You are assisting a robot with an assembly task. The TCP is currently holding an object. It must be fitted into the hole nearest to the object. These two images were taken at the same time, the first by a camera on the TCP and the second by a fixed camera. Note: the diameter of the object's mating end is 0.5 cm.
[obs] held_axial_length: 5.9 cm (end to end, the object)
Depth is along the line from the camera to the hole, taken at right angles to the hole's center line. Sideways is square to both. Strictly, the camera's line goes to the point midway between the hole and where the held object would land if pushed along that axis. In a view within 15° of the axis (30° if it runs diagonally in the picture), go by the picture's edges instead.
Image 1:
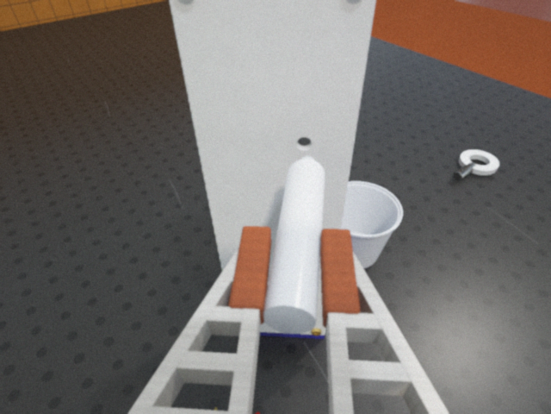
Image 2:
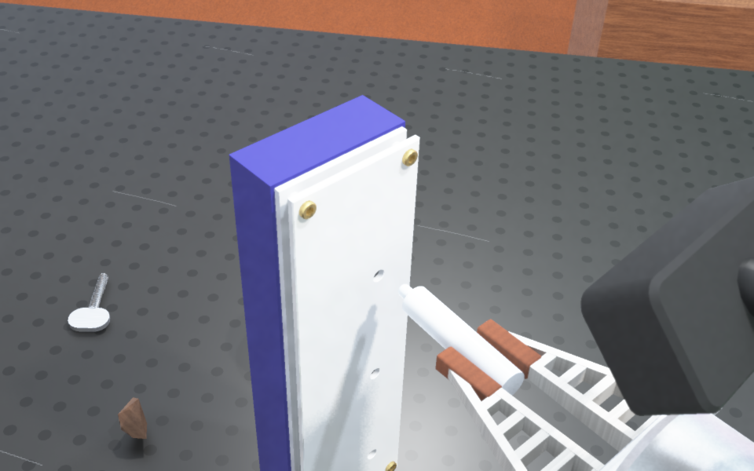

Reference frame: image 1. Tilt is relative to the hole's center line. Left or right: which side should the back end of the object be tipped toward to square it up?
Right
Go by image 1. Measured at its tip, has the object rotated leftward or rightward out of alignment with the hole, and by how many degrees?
Rightward, 4°
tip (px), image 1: (307, 161)
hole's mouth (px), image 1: (304, 143)
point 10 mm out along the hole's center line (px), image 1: (304, 160)
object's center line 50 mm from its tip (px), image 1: (293, 286)
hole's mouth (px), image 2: (378, 275)
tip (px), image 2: (402, 288)
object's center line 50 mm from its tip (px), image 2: (493, 370)
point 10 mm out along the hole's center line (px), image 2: (396, 289)
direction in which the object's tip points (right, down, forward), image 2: [-0.61, -0.52, 0.60]
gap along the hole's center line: 11.8 mm
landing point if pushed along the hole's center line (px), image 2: (381, 272)
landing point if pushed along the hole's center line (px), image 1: (307, 142)
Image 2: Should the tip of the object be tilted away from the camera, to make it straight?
No
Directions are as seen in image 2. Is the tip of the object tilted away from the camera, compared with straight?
Yes
